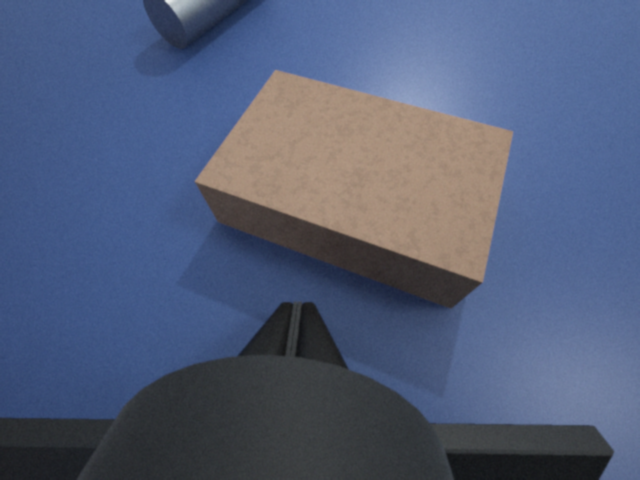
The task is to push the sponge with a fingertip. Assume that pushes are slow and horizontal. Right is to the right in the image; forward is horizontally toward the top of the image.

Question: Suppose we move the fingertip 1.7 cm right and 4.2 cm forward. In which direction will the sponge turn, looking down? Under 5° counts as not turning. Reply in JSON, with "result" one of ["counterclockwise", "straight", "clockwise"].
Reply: {"result": "straight"}
